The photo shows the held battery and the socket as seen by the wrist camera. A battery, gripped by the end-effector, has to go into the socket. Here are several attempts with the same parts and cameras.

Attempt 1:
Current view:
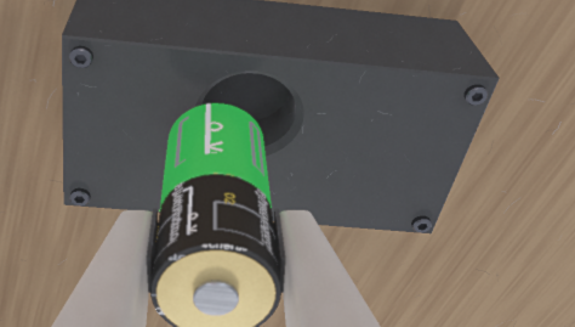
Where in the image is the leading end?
[215, 143]
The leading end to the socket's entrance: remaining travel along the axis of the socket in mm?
11 mm

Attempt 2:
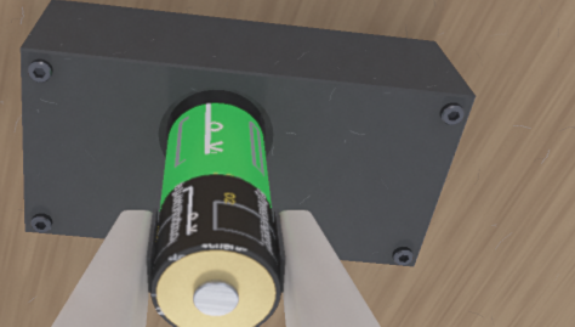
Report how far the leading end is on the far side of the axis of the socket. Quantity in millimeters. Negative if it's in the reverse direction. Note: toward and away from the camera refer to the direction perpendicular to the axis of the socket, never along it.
0
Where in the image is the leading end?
[215, 143]
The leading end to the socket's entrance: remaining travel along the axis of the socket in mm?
3 mm
